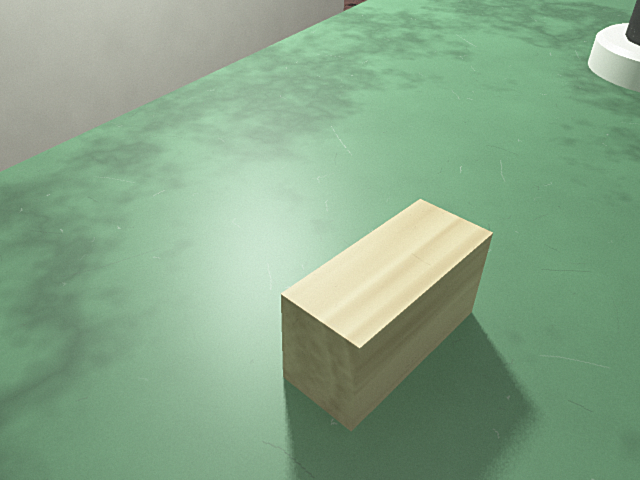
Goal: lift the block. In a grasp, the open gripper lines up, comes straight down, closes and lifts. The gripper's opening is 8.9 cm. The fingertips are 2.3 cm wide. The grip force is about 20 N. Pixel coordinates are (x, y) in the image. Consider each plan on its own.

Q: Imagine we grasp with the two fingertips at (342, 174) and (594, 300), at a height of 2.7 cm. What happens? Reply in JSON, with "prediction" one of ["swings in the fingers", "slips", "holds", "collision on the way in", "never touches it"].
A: {"prediction": "holds"}

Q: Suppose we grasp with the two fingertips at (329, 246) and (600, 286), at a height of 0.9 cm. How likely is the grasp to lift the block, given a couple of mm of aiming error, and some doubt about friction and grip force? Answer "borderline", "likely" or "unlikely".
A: unlikely

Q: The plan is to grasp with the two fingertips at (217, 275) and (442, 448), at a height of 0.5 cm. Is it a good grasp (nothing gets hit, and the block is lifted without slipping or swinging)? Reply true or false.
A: true
